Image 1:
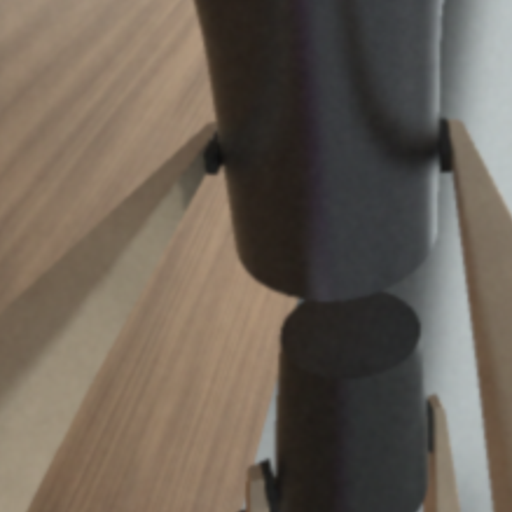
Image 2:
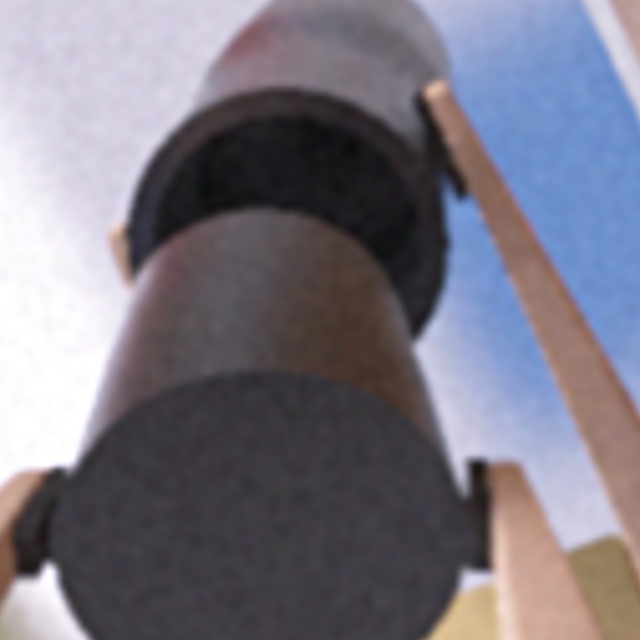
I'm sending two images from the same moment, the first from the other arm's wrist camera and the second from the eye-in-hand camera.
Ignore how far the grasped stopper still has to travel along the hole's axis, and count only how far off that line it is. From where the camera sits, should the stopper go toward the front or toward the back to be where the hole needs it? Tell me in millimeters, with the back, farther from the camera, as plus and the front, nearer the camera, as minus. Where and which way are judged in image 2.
-3.3 mm
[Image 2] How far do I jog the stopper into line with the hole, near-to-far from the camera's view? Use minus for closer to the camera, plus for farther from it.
-3.3 mm
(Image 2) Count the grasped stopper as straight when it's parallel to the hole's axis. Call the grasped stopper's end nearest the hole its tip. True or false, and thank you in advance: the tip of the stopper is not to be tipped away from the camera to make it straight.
False
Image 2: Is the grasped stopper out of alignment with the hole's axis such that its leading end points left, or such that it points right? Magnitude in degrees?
left, 8 degrees
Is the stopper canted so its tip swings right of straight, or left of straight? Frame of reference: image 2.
Left
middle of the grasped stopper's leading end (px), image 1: (351, 328)
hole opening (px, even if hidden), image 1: (337, 226)
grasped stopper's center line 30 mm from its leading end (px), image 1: (352, 442)
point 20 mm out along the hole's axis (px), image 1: (342, 300)
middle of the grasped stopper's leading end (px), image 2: (264, 340)
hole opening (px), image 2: (288, 249)
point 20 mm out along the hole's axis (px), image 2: (273, 296)
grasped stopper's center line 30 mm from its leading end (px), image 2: (264, 492)
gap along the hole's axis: 25.3 mm
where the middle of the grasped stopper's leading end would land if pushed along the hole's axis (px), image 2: (285, 275)
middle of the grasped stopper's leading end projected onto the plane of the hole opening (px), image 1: (345, 235)
